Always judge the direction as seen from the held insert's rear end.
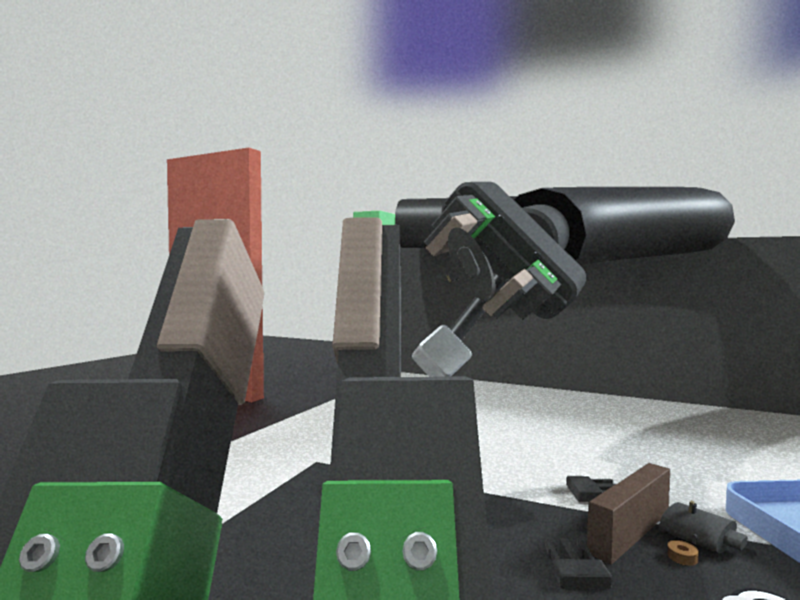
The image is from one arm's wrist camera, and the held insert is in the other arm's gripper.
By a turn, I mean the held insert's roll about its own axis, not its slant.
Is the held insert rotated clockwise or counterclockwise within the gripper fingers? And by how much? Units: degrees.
18.6 degrees counterclockwise
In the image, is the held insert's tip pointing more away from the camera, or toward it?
Toward
